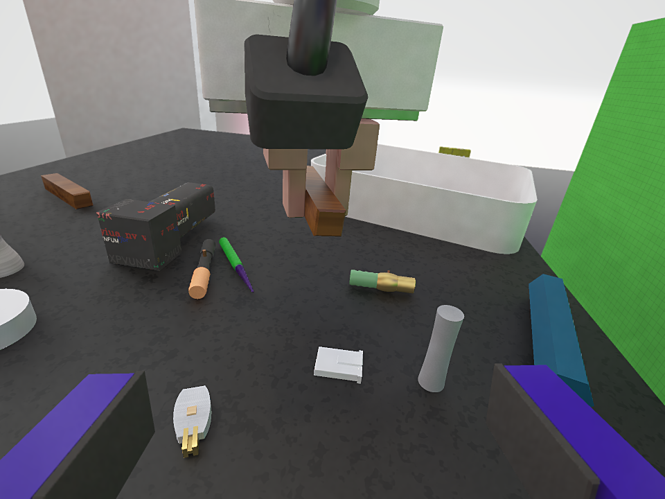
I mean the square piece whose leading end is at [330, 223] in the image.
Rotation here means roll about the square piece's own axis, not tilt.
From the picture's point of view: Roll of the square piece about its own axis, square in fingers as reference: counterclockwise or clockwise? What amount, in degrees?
4° clockwise

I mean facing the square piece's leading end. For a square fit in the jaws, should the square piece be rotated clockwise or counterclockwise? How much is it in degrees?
4° counterclockwise

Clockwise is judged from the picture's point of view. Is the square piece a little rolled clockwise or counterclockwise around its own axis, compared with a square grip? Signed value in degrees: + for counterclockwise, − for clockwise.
-4
